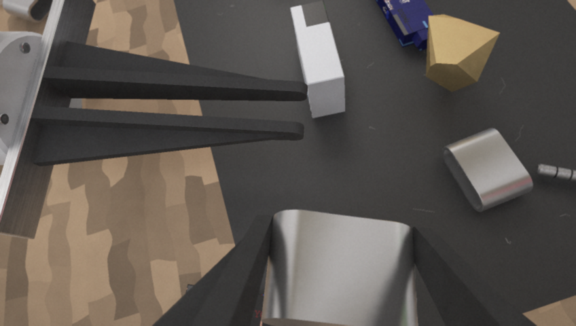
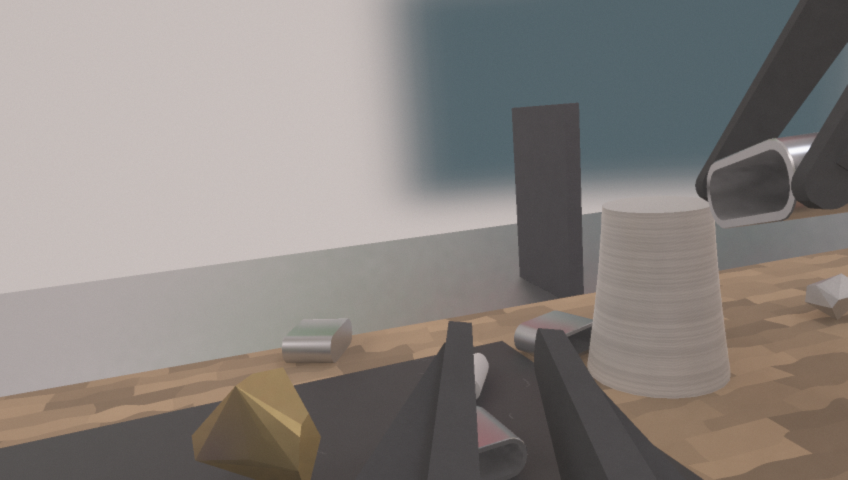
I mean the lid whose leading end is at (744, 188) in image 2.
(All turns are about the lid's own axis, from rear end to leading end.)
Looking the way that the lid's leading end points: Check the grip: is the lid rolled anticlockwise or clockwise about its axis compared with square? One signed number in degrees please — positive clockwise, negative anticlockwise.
7
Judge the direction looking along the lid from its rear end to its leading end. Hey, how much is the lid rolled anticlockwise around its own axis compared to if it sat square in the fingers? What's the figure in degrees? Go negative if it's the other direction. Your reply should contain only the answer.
-7
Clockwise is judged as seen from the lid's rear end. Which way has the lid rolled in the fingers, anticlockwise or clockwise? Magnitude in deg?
Clockwise, 7°
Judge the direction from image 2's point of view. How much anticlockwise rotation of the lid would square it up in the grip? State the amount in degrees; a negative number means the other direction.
-7
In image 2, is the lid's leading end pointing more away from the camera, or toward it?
Toward
